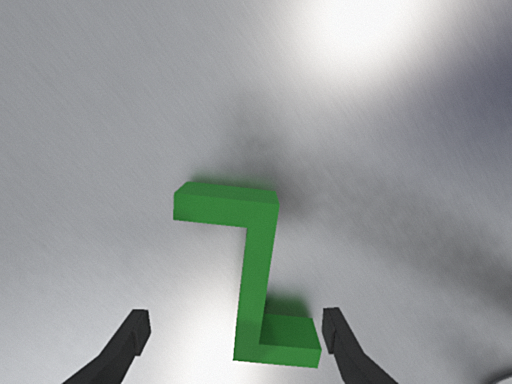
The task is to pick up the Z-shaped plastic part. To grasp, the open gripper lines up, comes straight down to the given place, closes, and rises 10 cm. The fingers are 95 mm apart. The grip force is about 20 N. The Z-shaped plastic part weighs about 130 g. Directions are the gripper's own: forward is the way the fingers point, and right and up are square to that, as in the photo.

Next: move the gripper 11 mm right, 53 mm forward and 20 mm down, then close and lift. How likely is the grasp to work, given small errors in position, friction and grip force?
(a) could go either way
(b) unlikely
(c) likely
c
